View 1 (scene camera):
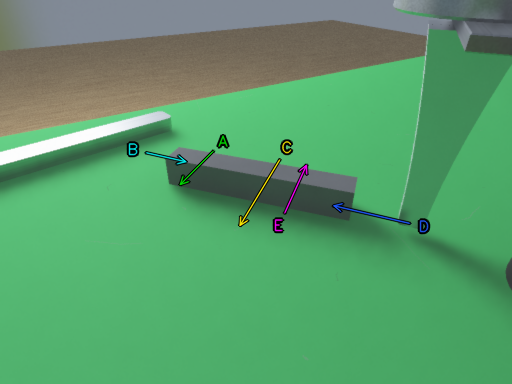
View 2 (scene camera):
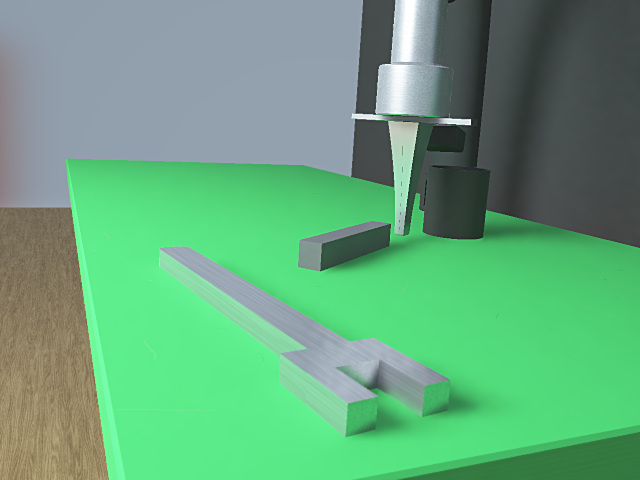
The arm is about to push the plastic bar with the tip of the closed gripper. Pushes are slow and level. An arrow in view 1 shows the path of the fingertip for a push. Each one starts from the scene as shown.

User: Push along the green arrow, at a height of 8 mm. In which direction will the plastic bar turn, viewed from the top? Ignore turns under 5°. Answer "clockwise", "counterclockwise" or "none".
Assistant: counterclockwise

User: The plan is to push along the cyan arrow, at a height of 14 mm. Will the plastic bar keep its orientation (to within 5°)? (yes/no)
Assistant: yes

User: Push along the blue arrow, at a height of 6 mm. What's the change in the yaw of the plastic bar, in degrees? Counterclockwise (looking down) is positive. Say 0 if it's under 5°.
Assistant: 0
